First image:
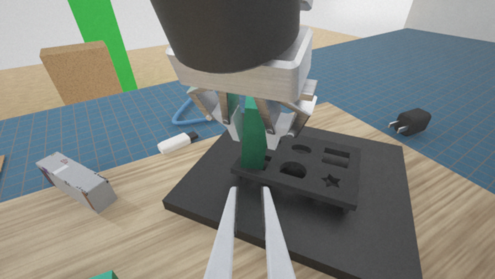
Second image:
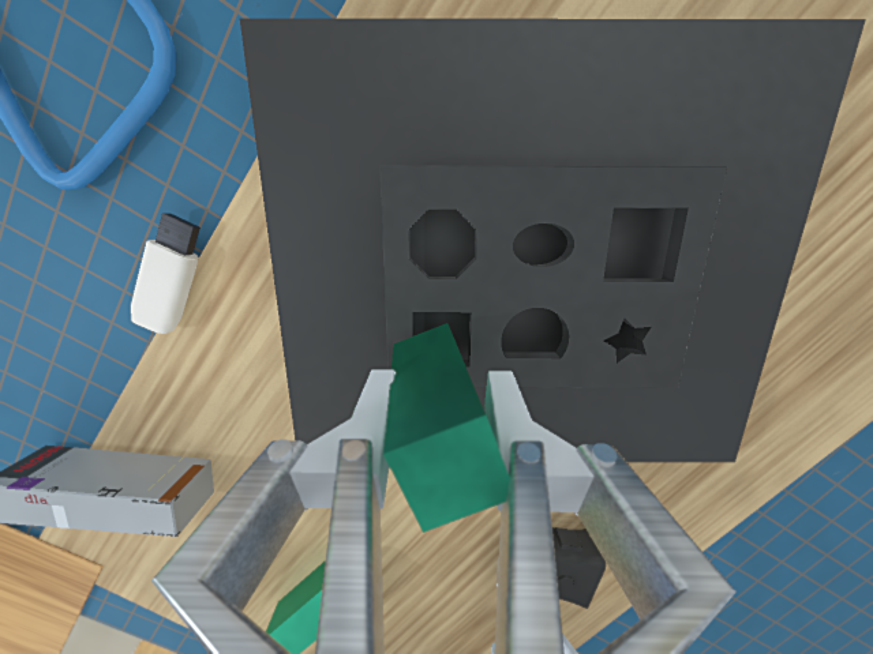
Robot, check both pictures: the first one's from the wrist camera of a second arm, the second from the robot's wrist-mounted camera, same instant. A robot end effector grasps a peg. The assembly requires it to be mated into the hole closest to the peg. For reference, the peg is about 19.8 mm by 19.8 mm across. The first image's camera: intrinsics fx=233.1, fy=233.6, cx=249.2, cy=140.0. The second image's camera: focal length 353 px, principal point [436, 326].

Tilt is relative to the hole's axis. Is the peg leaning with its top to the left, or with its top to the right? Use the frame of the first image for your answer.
Top to the right

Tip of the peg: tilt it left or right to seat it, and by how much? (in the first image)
Right by 5°

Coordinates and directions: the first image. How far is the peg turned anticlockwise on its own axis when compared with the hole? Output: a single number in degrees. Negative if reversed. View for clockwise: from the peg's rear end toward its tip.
21

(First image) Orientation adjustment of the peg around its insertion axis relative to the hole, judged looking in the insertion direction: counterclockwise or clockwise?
clockwise

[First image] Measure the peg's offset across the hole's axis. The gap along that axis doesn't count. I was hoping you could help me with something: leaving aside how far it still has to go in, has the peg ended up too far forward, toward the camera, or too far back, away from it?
forward

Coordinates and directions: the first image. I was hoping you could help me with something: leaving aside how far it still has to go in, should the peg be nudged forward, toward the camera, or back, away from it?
back

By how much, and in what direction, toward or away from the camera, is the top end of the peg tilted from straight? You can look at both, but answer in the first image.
2° toward the camera

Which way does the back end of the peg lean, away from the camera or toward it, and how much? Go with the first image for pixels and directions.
Toward the camera, 2 degrees.

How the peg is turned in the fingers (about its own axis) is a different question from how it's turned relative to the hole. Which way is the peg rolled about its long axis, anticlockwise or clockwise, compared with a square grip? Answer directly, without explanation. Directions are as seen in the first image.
anticlockwise

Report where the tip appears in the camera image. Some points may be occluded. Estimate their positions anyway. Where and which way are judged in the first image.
[252, 160]

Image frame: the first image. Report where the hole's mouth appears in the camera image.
[258, 160]

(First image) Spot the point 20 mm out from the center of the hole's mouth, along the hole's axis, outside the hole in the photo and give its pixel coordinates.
[258, 143]

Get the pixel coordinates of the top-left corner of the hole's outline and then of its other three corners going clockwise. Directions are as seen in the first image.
[252, 151], [272, 157], [264, 170], [243, 164]

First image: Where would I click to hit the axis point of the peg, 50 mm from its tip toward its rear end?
[257, 113]

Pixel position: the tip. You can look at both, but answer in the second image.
[430, 358]

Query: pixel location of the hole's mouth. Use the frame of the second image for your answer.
[441, 340]

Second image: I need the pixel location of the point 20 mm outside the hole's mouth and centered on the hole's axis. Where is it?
[442, 361]

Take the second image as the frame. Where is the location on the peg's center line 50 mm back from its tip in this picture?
[447, 444]

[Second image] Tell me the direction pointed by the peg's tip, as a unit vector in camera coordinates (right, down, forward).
[-0.08, -0.29, 0.95]

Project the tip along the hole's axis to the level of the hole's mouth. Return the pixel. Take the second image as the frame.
[431, 355]

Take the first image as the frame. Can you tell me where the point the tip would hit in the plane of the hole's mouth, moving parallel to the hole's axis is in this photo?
[252, 163]

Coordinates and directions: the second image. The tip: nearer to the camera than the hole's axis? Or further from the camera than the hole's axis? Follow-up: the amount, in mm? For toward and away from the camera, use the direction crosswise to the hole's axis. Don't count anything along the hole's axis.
further, 5.6 mm
